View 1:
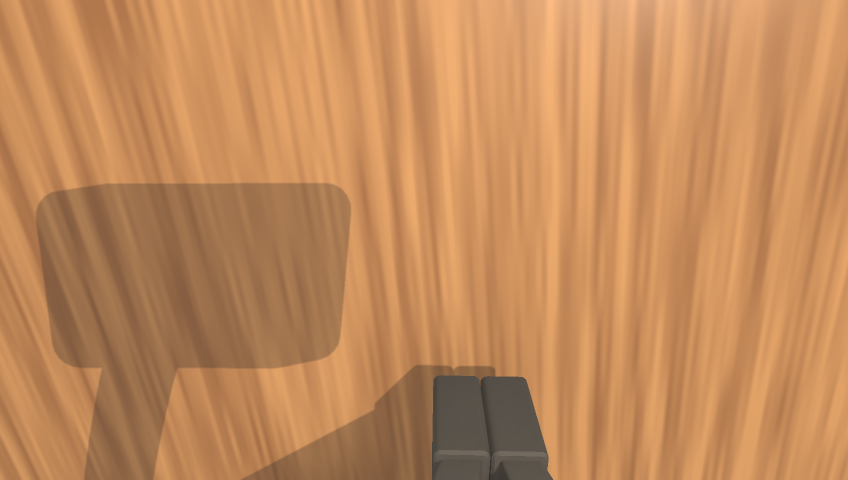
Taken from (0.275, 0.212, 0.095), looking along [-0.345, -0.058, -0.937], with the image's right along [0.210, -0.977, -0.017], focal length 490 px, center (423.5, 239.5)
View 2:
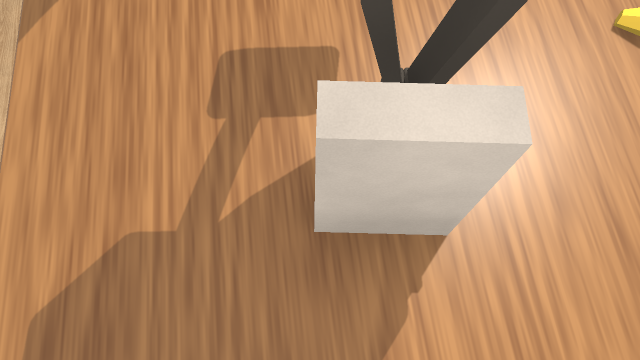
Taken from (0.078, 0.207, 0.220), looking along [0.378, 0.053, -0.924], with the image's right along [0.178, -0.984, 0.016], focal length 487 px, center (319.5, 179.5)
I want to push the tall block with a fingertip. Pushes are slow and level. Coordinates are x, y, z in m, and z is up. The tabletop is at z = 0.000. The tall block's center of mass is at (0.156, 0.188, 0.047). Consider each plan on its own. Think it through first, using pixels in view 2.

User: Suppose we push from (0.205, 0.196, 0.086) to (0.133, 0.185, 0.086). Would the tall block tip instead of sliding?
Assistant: Center of mass: (396, 174)
Path: (409, 2) to (420, 196)
The push is 0.086 m up, and the edge of the base is 0.010 m past the center of mass.
Tipping takes table friction over about 0.1, and most tables have more.
Answer: Yes.

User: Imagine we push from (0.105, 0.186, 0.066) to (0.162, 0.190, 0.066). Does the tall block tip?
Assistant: Center of mass: (396, 174)
Path: (395, 299) to (402, 137)
The push is 0.066 m up, and the edge of the base is 0.010 m past the center of mass.
Tipping takes table friction over about 0.2, and most tables have more.
Answer: Yes
